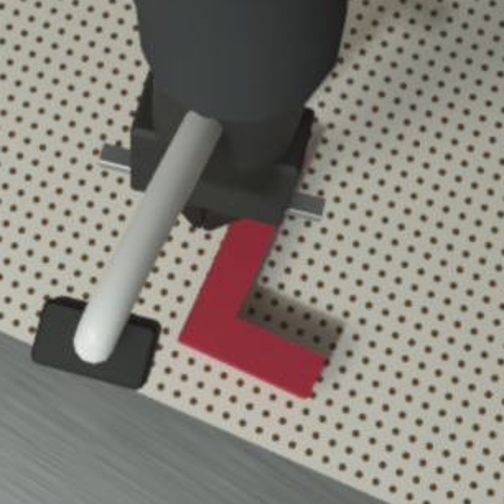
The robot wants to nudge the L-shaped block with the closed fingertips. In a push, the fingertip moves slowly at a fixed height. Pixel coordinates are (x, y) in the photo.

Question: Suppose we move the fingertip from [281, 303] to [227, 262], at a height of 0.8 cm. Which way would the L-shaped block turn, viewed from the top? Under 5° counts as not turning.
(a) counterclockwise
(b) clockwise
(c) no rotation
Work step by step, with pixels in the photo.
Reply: In the photo, it goes mostly left.
The center of mass is at [250, 282].
The push's line passes through the center of mass.
Pushing left, through the center of mass, slides it with almost no turn.
Answer: c
